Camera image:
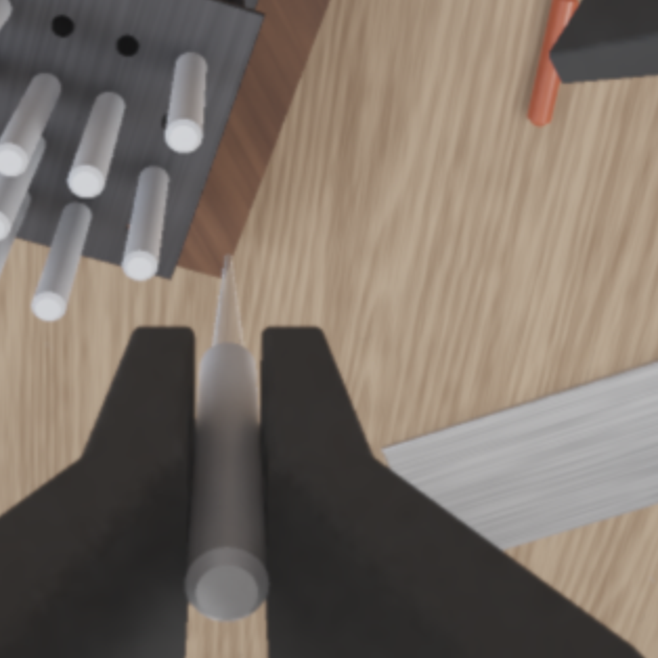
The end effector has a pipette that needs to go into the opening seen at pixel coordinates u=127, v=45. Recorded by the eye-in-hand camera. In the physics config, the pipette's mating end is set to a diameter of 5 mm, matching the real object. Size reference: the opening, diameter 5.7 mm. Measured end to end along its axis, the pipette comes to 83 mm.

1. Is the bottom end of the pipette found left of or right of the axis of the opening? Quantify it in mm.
26 mm right
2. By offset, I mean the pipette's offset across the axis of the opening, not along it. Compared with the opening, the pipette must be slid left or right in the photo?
Left
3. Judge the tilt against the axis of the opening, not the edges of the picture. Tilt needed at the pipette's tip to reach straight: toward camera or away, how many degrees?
Toward, 11°
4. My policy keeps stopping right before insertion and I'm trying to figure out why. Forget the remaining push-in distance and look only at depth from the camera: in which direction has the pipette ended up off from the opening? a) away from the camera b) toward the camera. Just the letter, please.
a
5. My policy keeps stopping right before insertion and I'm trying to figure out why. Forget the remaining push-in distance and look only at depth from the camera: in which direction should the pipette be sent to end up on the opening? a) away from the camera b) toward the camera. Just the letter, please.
b
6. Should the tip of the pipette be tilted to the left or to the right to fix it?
The tip should be tilted to the left.
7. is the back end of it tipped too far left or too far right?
left
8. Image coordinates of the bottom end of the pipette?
(228, 256)
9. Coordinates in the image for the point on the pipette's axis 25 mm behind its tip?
(228, 315)
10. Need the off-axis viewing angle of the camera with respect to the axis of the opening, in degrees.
20
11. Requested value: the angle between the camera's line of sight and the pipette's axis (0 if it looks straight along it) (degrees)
20
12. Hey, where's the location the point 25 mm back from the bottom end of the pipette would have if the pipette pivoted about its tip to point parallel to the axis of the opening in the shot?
(228, 345)
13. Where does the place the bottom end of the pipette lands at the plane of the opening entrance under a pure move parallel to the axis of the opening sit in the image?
(228, 100)
